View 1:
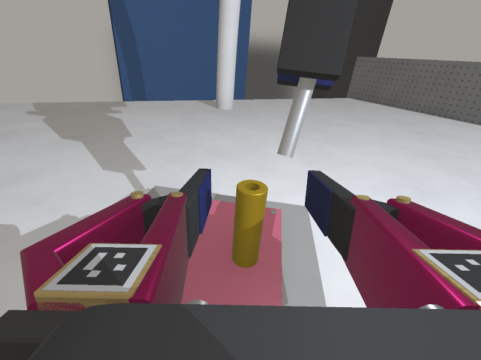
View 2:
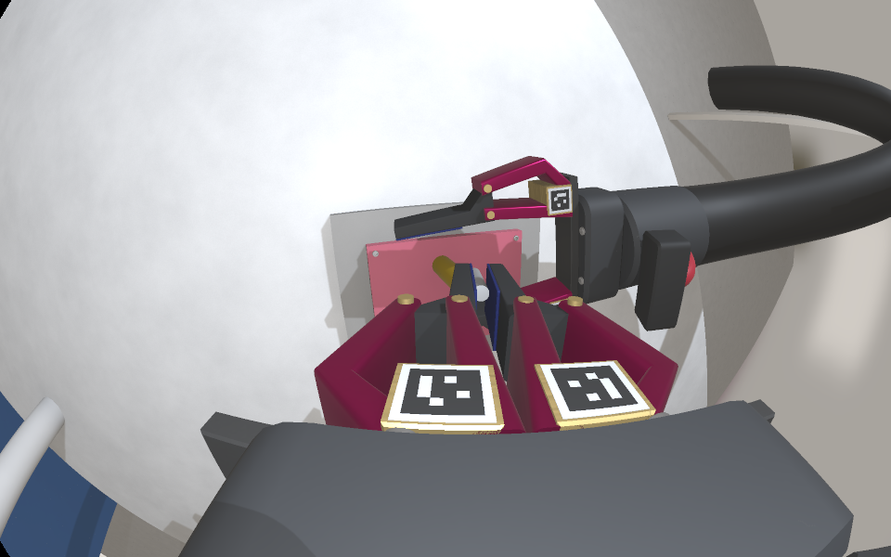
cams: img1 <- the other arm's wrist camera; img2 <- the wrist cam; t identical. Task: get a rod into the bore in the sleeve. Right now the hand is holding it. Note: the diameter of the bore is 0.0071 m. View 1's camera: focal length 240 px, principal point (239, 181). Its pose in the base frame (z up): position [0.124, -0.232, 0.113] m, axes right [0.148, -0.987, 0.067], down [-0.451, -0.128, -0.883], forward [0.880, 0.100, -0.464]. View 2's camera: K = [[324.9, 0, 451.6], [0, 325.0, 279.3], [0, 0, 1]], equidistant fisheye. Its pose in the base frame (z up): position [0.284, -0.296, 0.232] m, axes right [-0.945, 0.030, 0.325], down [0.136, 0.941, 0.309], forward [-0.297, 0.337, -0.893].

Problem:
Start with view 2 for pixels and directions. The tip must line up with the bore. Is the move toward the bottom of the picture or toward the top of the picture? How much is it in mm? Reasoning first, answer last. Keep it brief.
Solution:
Tip at (474, 273), bore at (463, 284)
Gap along the axis ≈ 16.7 mm
Pushed straight in, it lands at (463, 265)
Its miss has a component of 19.4 px toward the top of the picture
Scale that way ≈ 1.6 px/mm
Offset = 19.4 / 1.6 = 12.1 mm
Final answer: Down, 12.1 mm
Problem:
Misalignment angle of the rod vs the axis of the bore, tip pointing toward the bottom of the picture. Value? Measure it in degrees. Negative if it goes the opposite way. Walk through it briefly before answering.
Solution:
Tip at (474, 273)
30 mm back along its center line: (478, 285)
If it were straight, that would be at (499, 293)
The difference has a component of 9.0 px toward the top of the picture
At about 2.05 px/mm, that's 9.0 / 2.05 = 4.4 mm
Its back end leans asin(4.4 / 30) = 8° that way, so its tip points toward the bottom of the picture
Final answer: 8
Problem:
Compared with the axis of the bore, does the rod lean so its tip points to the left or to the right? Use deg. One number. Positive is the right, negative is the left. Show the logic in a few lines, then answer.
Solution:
Tip at (474, 273)
30 mm back along its center line: (478, 285)
If it were straight, that would be at (499, 293)
The difference has a component of 19.8 px to the left
At about 1.99 px/mm, that's 19.8 / 1.99 = 9.9 mm
Its back end leans asin(9.9 / 30) = 19° that way, so its tip points to the right
Final answer: 19
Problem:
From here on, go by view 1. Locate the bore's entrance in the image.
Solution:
(252, 186)
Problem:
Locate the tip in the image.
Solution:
(284, 155)
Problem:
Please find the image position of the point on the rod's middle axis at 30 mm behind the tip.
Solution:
(306, 83)
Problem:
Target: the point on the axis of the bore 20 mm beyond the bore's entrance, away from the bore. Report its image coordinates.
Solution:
(256, 144)
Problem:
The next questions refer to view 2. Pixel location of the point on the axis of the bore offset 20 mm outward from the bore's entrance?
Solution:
(476, 296)
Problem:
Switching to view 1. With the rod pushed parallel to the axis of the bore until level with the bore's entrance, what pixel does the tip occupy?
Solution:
(278, 190)
